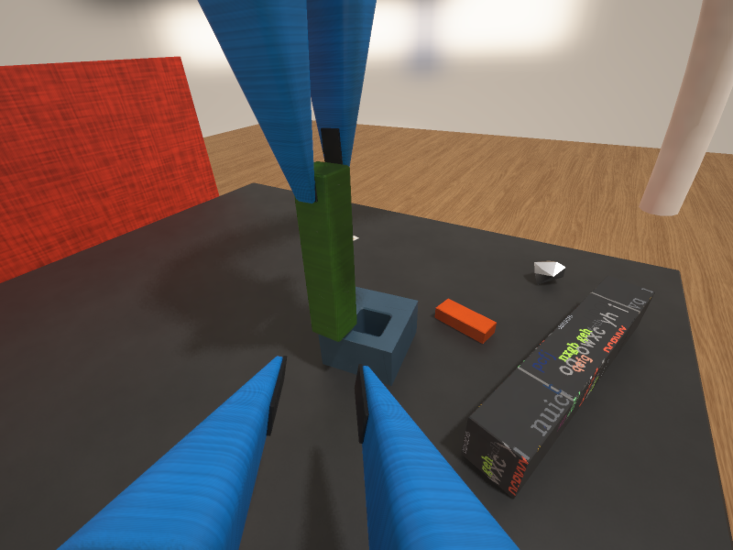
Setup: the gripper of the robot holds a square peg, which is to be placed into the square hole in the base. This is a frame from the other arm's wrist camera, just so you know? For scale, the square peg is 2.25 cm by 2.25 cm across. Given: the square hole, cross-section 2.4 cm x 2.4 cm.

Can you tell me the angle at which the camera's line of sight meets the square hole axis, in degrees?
49°

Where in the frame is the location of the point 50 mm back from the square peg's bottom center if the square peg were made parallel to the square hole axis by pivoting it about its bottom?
[327, 264]

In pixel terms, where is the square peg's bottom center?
[334, 327]

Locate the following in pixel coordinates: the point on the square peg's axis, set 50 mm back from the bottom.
[329, 262]

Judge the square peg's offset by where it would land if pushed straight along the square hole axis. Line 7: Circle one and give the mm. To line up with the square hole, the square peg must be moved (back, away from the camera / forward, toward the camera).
Back, away from the camera, 8.3 mm

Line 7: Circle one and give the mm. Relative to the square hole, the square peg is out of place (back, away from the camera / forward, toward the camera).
Forward, toward the camera, 8.3 mm

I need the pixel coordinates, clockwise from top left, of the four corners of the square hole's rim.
[361, 307], [392, 314], [379, 336], [347, 327]

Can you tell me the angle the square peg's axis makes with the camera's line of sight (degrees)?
50°

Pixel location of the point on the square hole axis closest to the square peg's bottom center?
[369, 316]

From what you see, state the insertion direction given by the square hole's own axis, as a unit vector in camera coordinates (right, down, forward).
[0.04, 0.83, 0.55]

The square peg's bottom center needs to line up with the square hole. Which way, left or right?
Right

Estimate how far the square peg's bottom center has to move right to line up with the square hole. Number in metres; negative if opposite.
0.0242

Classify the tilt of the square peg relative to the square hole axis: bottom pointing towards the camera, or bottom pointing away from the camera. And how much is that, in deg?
Towards, 2°

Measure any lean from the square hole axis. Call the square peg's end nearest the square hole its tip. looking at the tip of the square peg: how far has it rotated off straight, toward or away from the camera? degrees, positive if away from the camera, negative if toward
-2°

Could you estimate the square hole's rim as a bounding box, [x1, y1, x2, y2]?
[347, 307, 392, 336]

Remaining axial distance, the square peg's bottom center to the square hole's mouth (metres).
0.0039 m

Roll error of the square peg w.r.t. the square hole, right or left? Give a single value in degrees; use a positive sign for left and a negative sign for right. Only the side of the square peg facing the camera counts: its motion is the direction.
8

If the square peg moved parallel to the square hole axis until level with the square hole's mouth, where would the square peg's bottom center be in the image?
[335, 332]

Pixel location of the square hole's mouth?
[370, 321]
